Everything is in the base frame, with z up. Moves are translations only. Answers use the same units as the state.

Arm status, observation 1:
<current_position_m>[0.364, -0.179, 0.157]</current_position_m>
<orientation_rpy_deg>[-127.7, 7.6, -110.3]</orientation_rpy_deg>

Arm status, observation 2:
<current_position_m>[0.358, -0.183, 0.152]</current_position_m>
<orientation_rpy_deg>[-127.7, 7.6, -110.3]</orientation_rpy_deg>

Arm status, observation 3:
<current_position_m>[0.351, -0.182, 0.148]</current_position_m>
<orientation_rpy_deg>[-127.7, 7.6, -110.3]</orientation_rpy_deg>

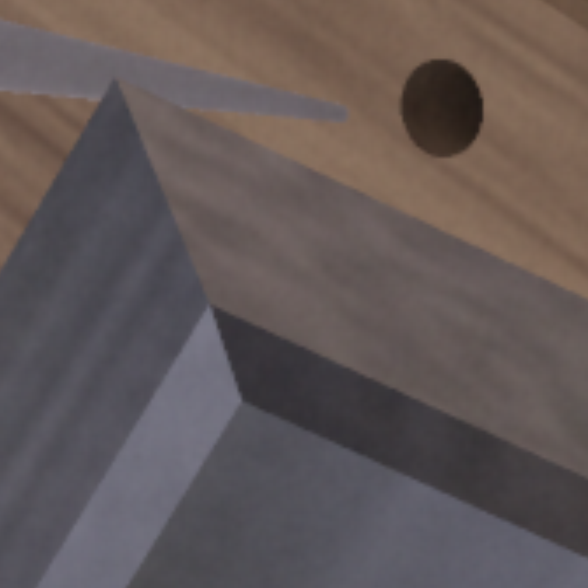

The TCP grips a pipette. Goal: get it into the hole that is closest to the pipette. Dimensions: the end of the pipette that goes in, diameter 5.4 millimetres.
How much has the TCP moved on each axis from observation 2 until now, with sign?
[-0.007, 0.001, -0.004]
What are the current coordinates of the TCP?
[0.351, -0.182, 0.148]
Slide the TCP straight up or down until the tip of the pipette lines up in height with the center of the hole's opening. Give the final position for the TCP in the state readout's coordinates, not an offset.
[0.351, -0.182, 0.137]
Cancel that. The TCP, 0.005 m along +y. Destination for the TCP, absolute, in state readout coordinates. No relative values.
[0.351, -0.177, 0.148]
